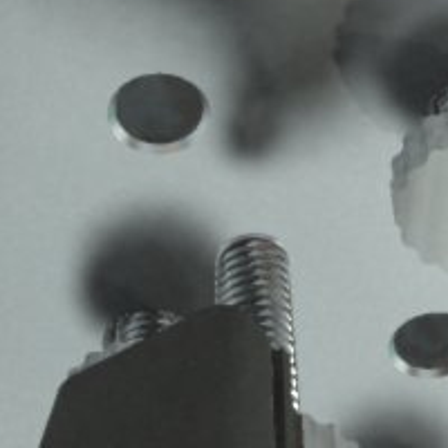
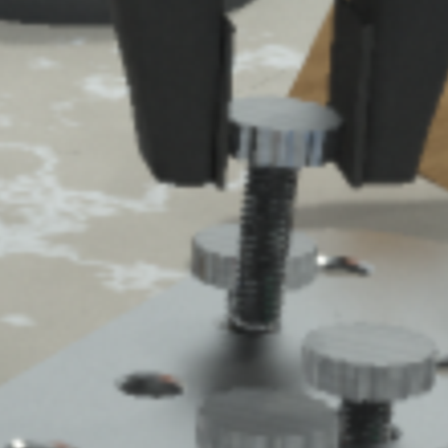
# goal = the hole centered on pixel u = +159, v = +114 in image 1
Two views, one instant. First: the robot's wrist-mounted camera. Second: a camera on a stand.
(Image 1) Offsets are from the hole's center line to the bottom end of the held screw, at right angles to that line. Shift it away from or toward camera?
Toward
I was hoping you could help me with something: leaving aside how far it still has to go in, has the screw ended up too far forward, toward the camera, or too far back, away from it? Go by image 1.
back
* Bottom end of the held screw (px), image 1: (252, 257)
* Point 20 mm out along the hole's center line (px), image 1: (143, 304)
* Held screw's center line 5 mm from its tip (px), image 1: (254, 308)
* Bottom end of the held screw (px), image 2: (255, 320)
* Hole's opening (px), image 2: (150, 385)
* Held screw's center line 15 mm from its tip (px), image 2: (270, 190)
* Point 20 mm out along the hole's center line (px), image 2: (160, 211)
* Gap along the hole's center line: 6.9 mm
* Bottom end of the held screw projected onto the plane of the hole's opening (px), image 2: (251, 379)
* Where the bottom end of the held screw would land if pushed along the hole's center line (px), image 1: (251, 197)
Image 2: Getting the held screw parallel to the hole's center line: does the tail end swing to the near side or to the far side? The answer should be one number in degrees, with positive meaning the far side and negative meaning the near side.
-1
